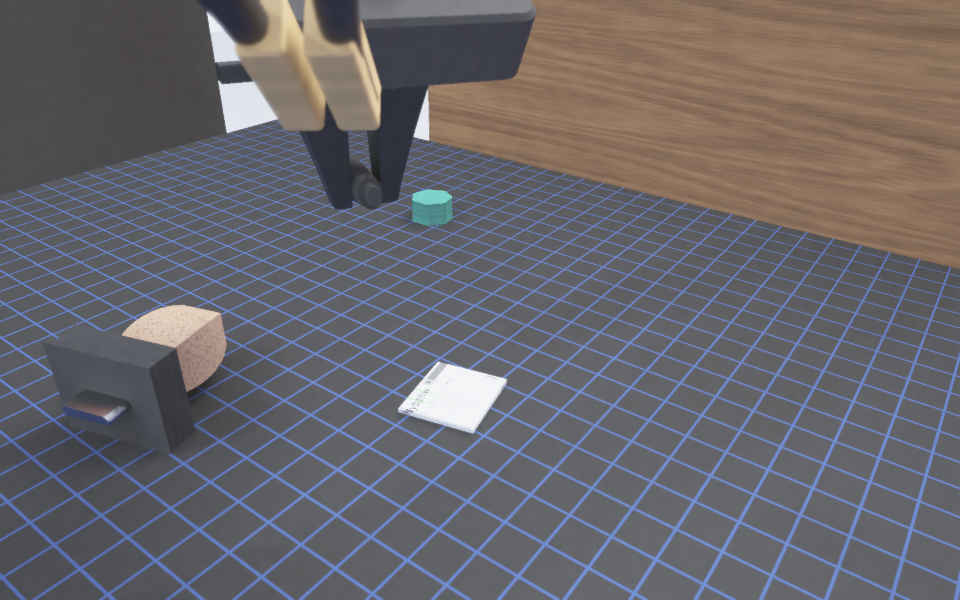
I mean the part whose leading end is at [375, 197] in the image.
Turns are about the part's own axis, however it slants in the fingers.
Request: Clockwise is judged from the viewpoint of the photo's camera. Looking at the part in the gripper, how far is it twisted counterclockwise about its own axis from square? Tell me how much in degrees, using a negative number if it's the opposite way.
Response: 8
